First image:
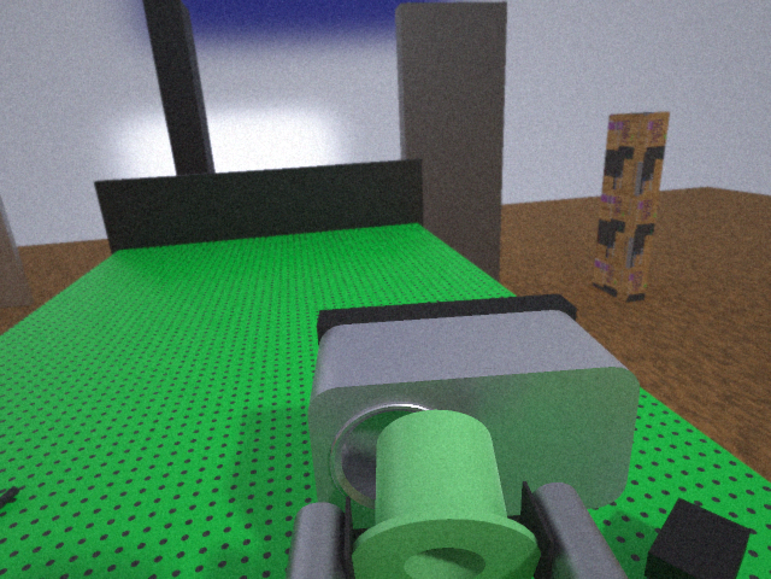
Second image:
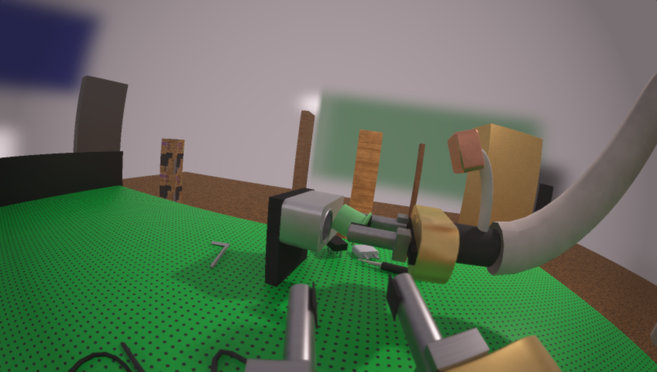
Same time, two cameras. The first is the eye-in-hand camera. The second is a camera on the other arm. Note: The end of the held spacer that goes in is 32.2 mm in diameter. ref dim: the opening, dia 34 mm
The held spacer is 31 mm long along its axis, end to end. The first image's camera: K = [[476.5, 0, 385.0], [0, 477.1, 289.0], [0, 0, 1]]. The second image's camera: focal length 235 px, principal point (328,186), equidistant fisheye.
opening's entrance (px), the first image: (396,462)
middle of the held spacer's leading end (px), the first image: (433,446)
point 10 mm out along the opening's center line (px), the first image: (399,486)
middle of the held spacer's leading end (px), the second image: (338,216)
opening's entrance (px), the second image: (327,226)
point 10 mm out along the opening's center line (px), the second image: (336,228)
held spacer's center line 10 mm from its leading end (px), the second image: (346,220)
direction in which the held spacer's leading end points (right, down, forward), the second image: [-0.84, -0.46, 0.28]
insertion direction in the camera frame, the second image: [-0.95, -0.16, 0.27]
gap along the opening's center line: 8.6 mm
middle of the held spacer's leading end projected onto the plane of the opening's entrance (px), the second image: (331,214)
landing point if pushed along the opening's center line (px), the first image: (429,428)
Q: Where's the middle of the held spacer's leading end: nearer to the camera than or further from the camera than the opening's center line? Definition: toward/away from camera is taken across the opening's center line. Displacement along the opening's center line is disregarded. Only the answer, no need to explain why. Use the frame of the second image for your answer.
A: further
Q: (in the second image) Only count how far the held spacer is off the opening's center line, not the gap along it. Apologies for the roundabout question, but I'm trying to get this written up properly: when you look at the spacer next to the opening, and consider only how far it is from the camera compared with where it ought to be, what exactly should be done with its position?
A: Move it closer to the camera
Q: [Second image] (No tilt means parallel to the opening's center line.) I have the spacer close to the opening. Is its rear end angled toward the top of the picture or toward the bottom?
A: Bottom
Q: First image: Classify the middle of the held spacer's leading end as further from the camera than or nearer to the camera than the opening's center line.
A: nearer
